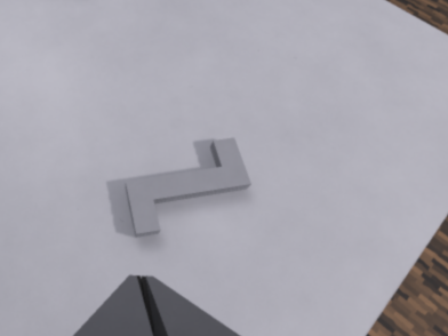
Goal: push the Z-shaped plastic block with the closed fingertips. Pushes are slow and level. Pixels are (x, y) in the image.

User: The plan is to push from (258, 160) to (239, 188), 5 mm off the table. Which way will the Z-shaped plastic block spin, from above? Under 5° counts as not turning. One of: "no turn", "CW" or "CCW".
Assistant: CW
